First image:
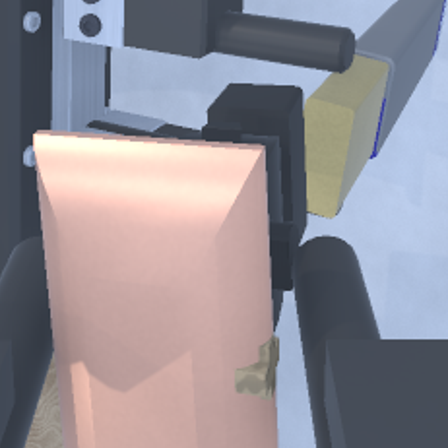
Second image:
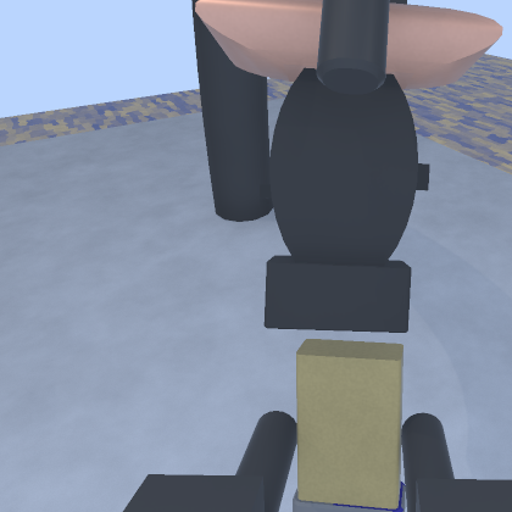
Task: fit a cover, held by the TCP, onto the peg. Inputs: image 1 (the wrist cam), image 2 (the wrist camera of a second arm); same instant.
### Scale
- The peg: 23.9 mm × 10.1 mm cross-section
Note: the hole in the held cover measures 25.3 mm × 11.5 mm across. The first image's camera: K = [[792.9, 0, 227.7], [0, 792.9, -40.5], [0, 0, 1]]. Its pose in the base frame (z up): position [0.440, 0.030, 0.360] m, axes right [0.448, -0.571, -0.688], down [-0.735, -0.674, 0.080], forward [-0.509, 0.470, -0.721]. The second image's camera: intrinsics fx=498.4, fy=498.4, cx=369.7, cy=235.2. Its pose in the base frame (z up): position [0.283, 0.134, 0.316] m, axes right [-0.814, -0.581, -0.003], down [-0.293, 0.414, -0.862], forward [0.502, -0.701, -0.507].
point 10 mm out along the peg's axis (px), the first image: [306, 177]
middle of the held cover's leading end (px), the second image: [336, 322]
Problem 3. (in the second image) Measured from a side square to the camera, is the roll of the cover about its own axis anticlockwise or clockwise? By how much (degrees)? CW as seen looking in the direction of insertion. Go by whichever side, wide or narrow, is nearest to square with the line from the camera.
anticlockwise, 1 degree
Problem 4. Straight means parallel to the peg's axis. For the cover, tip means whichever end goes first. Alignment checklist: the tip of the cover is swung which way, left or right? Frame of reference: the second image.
left
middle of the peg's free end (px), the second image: [350, 348]
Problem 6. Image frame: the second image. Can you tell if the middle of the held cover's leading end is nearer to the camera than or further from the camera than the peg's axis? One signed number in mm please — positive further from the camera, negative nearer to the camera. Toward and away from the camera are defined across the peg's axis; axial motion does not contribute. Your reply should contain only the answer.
-7.9
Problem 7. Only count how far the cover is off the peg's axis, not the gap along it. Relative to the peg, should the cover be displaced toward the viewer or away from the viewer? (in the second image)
Away from the viewer
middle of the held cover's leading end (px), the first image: [267, 154]
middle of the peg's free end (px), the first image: [320, 158]
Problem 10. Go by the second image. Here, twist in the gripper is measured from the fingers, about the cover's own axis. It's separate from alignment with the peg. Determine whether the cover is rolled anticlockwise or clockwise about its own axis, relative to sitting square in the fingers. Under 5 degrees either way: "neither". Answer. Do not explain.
neither
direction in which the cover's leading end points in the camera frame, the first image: [0.28, -0.18, 0.94]
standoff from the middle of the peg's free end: 9.2 mm
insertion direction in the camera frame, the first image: [0.38, -0.13, 0.92]
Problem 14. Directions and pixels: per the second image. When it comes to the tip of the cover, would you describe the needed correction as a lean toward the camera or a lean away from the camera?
Away
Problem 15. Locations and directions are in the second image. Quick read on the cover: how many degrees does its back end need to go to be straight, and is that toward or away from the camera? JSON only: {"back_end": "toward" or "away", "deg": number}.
{"back_end": "toward", "deg": 6}
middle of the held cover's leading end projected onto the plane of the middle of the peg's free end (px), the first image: [282, 138]
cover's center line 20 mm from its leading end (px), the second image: [341, 228]
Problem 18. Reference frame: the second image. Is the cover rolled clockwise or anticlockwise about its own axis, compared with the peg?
anticlockwise
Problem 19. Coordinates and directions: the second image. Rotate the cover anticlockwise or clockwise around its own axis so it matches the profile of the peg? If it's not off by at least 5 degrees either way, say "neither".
clockwise
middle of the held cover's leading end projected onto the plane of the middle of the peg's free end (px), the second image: [336, 363]
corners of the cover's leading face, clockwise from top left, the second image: [272, 312], [399, 316], [408, 333], [263, 328]
